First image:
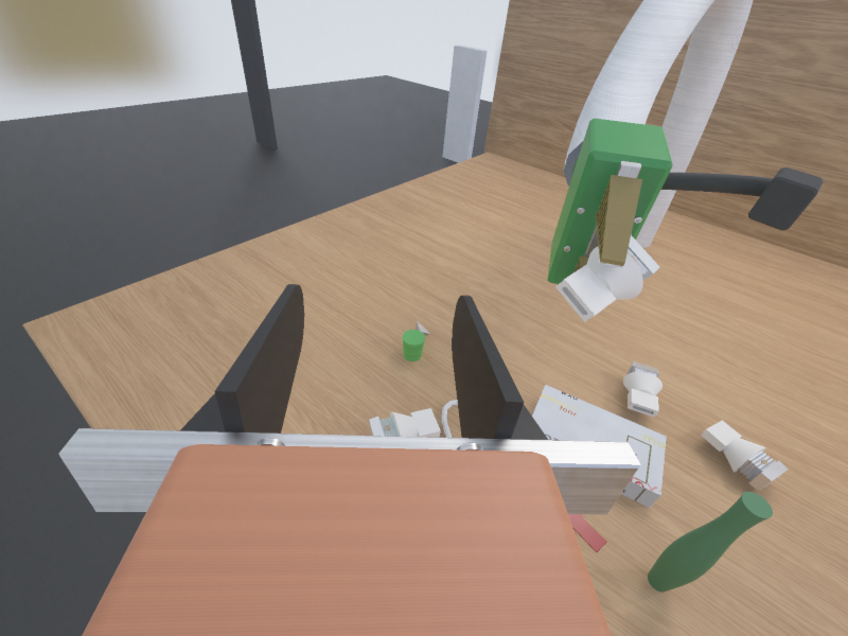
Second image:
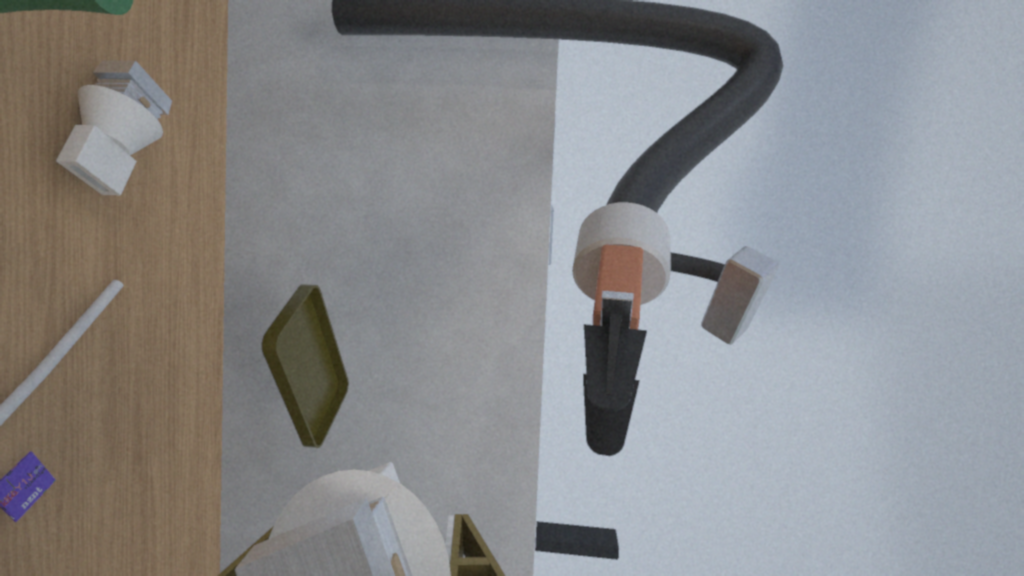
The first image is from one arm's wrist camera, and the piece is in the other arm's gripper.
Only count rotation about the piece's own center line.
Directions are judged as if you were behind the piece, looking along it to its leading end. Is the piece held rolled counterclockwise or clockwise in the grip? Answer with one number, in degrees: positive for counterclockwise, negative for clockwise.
21.8
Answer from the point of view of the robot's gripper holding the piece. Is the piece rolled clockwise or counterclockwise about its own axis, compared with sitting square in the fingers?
counterclockwise
